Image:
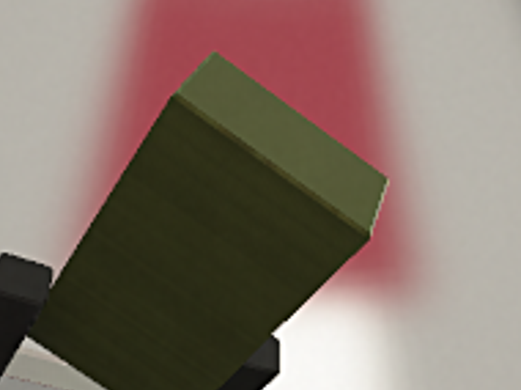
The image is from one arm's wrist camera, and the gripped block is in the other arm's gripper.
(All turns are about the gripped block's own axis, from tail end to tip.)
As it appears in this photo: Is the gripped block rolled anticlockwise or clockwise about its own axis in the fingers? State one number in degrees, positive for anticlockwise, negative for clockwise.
-21
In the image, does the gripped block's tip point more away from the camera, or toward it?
Toward
